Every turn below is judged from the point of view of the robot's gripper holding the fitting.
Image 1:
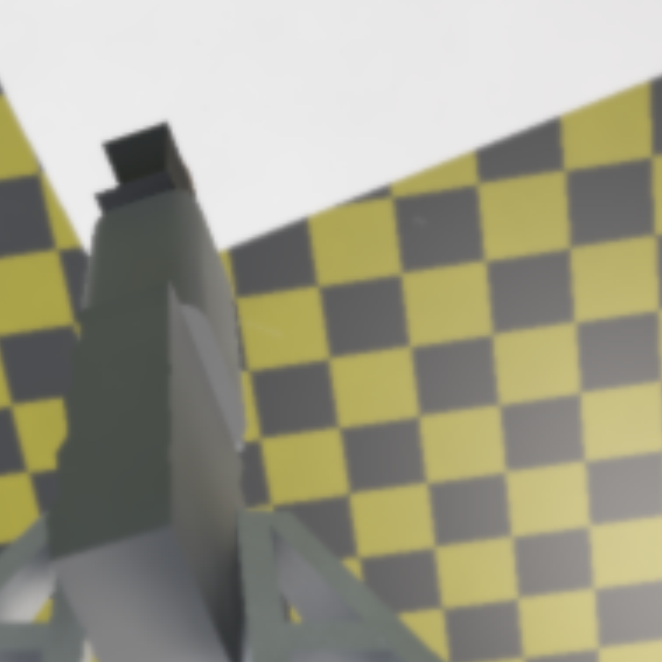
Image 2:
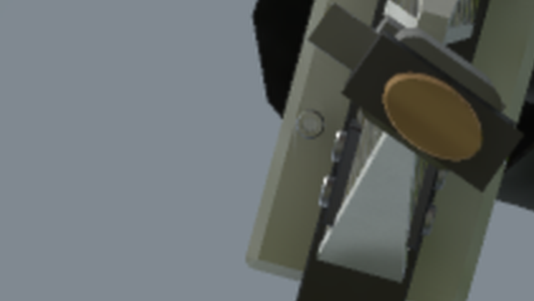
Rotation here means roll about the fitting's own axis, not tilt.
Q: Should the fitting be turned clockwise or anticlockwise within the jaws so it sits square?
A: clockwise
